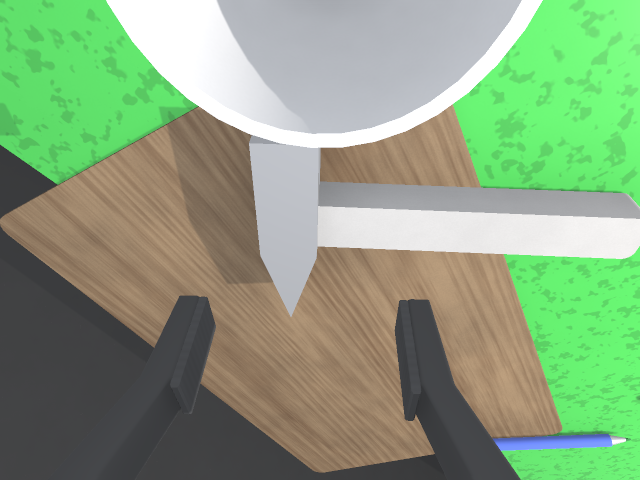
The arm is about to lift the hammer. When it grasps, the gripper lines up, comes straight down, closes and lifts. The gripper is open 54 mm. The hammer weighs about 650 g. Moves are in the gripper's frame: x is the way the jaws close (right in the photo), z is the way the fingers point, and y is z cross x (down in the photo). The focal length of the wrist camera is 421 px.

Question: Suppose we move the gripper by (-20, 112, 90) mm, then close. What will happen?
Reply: The fingers miss it, and close on air.
